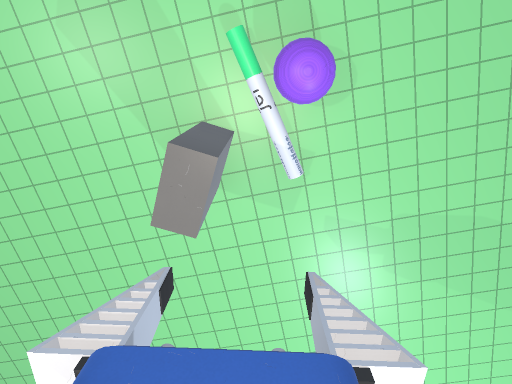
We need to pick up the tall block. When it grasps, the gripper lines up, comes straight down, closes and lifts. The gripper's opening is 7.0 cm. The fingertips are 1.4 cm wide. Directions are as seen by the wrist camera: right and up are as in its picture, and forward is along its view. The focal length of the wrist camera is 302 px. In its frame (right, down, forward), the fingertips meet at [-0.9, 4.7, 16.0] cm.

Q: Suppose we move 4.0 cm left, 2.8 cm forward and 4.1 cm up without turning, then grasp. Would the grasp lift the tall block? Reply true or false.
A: false

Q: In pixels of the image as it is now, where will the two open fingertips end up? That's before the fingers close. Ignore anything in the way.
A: [120, 198] and [232, 202]
